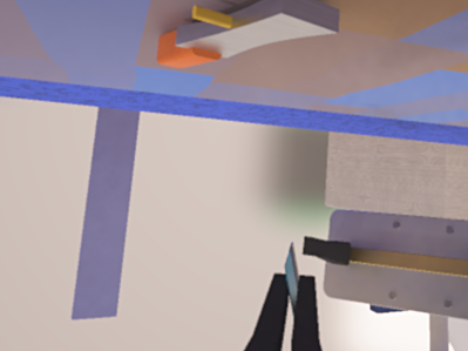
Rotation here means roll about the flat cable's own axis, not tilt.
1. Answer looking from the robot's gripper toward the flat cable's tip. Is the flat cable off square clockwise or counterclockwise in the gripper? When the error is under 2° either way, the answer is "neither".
counterclockwise
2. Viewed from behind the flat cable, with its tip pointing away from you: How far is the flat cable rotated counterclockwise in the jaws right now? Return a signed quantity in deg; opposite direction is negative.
13.6
